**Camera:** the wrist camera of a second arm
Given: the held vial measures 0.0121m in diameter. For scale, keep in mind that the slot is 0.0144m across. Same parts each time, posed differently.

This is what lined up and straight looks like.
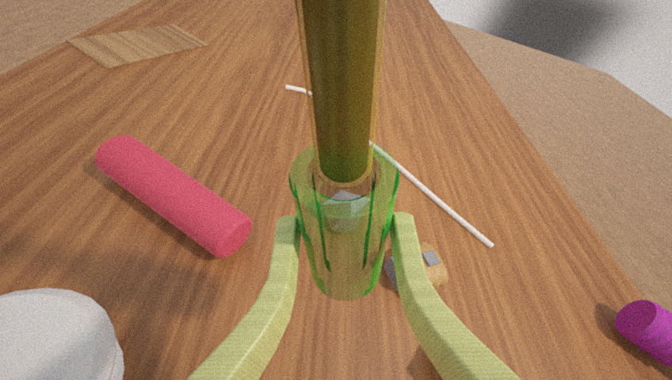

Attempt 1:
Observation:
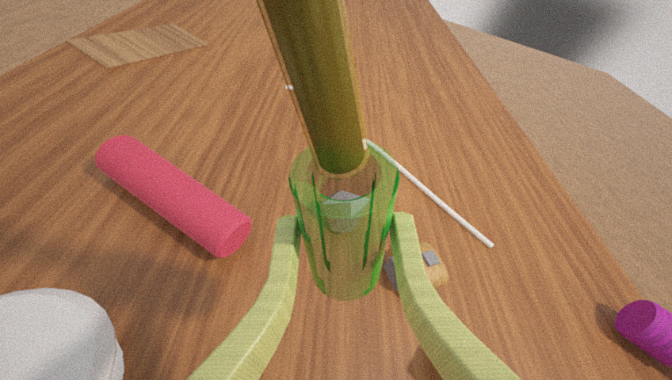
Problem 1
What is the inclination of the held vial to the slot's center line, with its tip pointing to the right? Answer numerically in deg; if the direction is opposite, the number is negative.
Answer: 10

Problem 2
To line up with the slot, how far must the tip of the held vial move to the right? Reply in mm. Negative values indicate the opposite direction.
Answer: 0.1

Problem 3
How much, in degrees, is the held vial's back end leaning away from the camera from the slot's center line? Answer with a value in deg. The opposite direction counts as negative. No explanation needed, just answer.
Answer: 3

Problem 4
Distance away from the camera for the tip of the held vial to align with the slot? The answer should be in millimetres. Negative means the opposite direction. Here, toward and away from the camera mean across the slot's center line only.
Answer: -1.8
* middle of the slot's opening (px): [343, 171]

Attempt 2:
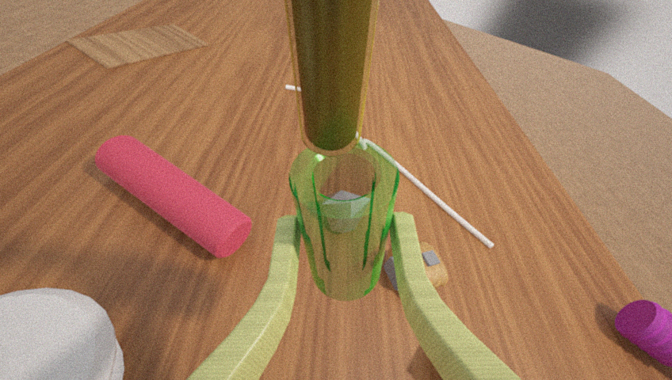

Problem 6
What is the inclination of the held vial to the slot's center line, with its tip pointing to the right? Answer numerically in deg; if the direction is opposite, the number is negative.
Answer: -3

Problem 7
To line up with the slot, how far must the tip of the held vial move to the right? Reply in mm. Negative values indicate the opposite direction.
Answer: 2.4

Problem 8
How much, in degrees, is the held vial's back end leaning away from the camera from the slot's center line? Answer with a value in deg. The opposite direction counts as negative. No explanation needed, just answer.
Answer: -8

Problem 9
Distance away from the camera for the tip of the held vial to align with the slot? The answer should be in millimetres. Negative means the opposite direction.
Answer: -2.3
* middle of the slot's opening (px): [343, 171]

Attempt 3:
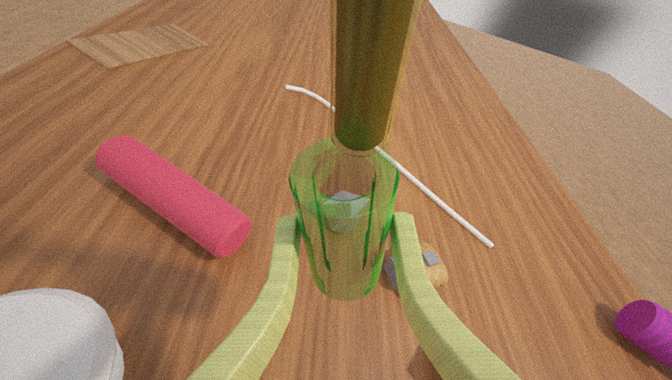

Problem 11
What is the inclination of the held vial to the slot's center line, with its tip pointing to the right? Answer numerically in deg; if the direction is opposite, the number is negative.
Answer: -3

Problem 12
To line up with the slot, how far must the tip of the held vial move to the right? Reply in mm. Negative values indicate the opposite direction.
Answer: -3.2

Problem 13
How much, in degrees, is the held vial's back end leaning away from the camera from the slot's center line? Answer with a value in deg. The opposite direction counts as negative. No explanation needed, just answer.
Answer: -5

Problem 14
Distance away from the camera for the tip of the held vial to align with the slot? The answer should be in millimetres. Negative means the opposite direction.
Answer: -3.1
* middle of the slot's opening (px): [343, 171]

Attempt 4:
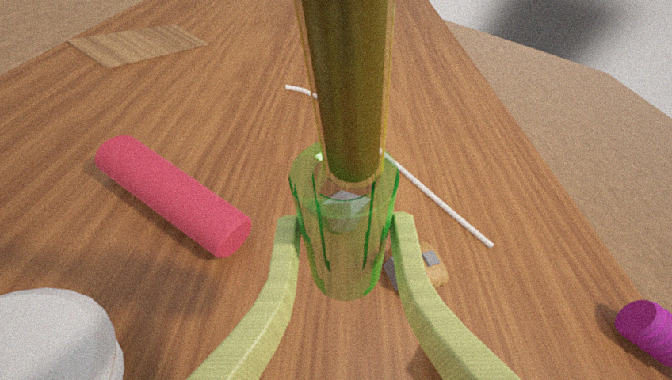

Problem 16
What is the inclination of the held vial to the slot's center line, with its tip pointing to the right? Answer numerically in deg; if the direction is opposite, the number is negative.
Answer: 3

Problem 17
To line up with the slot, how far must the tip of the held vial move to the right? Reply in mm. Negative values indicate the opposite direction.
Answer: -2.1

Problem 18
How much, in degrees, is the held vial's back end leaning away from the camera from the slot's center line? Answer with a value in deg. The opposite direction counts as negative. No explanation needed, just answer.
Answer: -3

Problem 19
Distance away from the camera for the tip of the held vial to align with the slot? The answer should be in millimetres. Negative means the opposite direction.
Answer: 2.5
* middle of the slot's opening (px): [343, 171]
